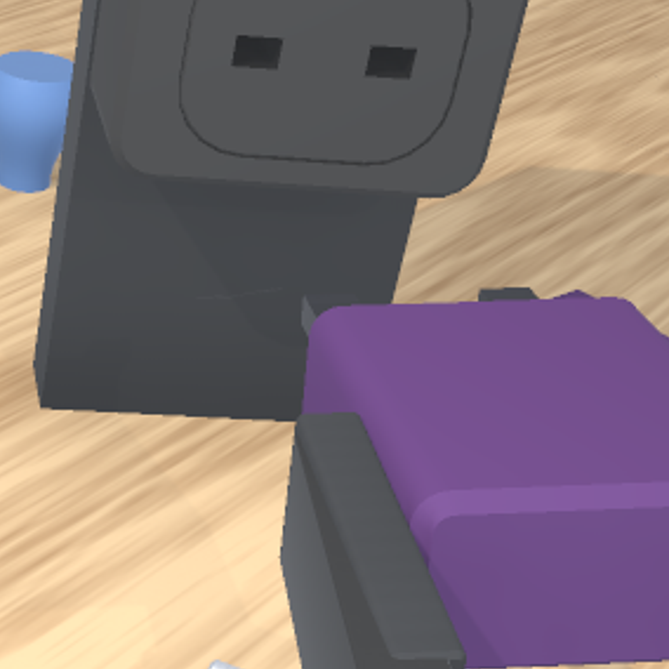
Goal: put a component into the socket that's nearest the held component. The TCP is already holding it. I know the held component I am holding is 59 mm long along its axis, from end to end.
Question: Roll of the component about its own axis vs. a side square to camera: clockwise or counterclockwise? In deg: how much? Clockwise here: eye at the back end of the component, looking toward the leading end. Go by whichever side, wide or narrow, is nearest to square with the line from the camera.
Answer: Clockwise, 36°
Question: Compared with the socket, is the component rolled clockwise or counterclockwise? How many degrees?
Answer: Counterclockwise, 6°
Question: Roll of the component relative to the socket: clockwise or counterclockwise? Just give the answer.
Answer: Counterclockwise
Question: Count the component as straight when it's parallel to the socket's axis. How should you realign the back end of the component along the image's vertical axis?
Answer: Tilt it down
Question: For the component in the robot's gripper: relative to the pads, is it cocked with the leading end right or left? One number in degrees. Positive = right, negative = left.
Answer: 0
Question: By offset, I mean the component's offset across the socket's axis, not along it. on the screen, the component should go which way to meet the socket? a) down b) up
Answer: b
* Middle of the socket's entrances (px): (324, 57)
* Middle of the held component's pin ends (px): (413, 303)
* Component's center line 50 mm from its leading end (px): (568, 530)
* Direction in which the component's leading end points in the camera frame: [-0.06, -0.43, 0.90]
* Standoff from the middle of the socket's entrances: 71.1 mm
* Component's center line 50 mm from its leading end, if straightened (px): (561, 553)
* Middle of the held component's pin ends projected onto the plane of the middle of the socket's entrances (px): (286, 88)
